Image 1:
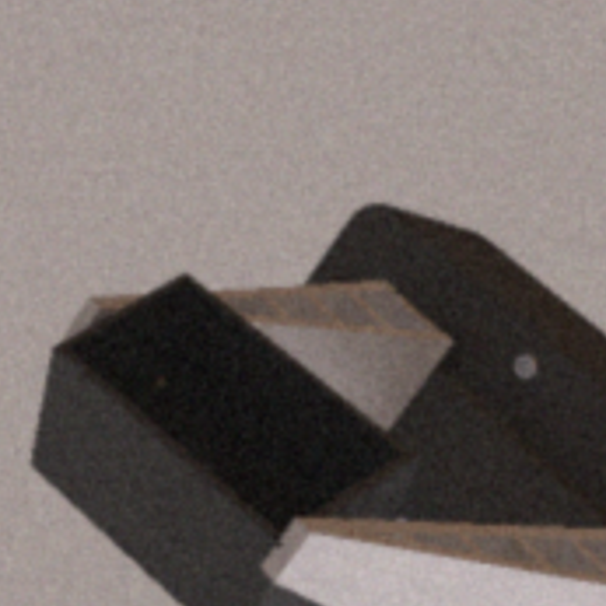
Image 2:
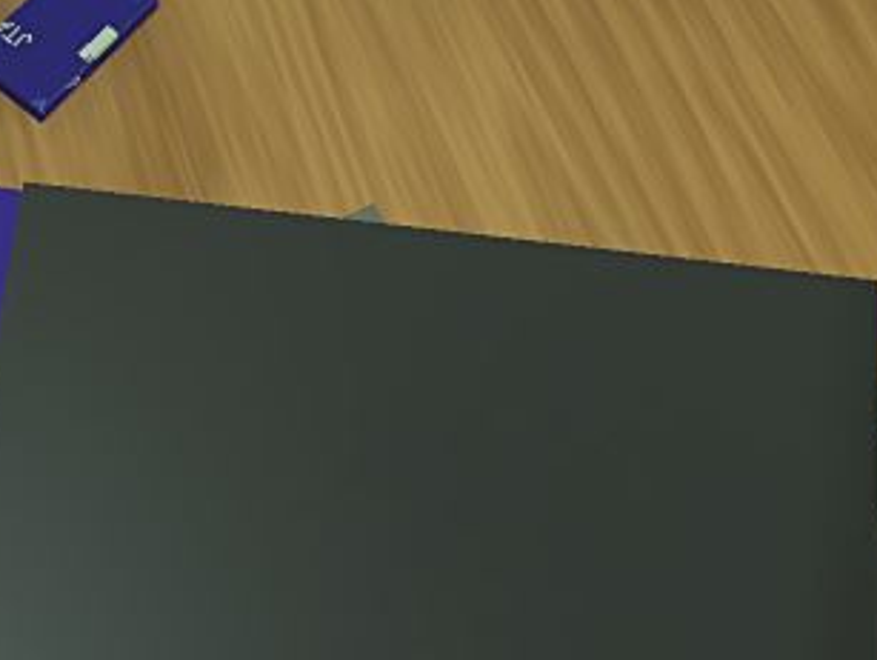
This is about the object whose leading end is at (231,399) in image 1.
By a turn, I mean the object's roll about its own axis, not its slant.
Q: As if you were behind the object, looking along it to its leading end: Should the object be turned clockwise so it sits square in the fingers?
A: no
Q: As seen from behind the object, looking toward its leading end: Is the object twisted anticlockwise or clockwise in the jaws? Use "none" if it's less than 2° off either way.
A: clockwise
